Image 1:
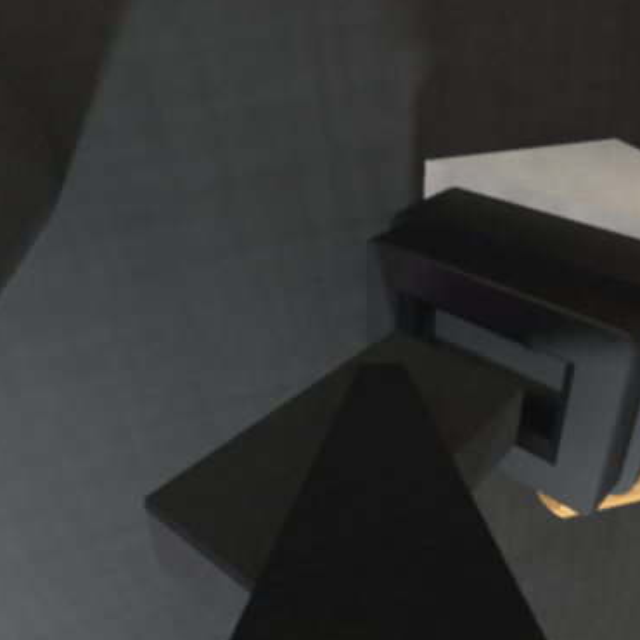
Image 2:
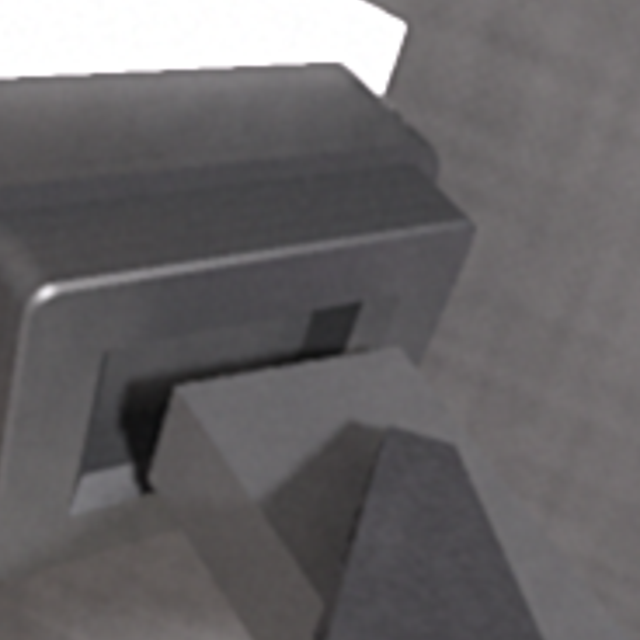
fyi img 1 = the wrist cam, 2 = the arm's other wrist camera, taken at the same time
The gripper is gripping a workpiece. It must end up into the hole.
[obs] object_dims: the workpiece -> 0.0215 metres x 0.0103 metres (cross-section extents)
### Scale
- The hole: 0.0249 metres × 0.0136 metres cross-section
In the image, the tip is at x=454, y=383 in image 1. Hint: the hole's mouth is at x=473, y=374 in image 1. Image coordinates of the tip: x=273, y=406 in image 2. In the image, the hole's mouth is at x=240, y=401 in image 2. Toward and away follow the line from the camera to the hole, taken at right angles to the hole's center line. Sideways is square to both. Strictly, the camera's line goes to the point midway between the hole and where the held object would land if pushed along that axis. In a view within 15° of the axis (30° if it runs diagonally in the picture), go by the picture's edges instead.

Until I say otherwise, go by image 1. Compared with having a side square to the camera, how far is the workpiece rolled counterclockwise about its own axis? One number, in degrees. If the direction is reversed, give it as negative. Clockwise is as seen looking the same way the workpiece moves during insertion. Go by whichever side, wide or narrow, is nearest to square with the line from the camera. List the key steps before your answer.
Across its tip, its midline runs from x=398, y=358 to x=518, y=411
Square to the camera, that would run from x=409, y=330 to x=502, y=438
So it's rolled about 34° counterclockwise
Final answer: 34

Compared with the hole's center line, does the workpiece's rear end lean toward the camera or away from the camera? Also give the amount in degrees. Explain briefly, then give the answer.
If it were straight, the workpiece would be seen about 48° from end-on
It's seen about 45° from end-on
Its rear end leans 48 - 45 = 3° toward the camera, so its tip points away from the camera
Final answer: Toward, 3°

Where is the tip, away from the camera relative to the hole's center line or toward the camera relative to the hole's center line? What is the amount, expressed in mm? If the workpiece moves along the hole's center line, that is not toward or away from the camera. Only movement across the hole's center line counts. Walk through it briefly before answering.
Image 1: tip at x=454, y=383, hole at x=473, y=374
Image 2: tip at x=273, y=406, hole at x=240, y=401
Let g be the gap along the axis, d the offset away from image 1's camera, and s the offset downward in image 1
s ≈ -0.7 mm
In image 1 it looks 2.9 mm out along the axis: 0.73 g + 0.69 d = 2.9
In image 2 it looks 1.9 mm across the axis (right is positive): 0.97 d - 0.26 s = 1.9
Solving: g = 2.3 mm, d = 1.8 mm
Final answer: Away, 1.8 mm
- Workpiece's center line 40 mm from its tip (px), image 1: x=242, y=565
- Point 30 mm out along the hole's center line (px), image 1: x=324, y=494
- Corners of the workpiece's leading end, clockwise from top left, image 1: x=399, y=333, x=522, y=384, x=513, y=437, x=397, y=382
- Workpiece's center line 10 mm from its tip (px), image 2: x=335, y=492
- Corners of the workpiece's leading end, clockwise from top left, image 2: x=177, y=385, x=387, y=348, x=354, y=423, x=153, y=466
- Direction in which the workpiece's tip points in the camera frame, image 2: [-0.55, -0.74, 0.39]
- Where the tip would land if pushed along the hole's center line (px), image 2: x=258, y=388
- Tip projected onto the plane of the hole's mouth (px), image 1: x=463, y=376
